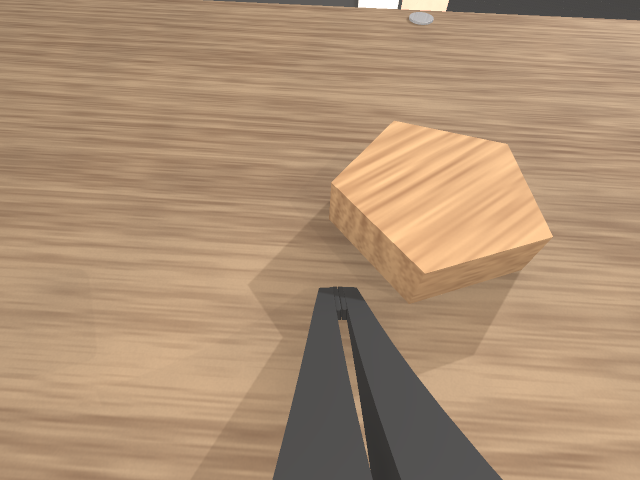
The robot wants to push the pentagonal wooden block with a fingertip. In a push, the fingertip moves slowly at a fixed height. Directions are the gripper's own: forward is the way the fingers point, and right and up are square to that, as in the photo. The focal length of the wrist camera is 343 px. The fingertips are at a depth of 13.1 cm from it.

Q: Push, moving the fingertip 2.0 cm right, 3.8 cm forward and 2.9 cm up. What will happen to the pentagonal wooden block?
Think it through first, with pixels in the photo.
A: The push goes from (337, 291) to (375, 198).
In the photo, it goes mostly up.
The center of mass is at (432, 203). Projected to the push's height, it's at (427, 214).
The push's line passes left of the center of mass.
Pushing up, left of the center of mass, turns it clockwise.
Answer: It slides, and turns clockwise by about 25° (seen from above).

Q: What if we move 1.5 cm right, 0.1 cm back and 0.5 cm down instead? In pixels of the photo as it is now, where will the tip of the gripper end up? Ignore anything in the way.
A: (376, 304)
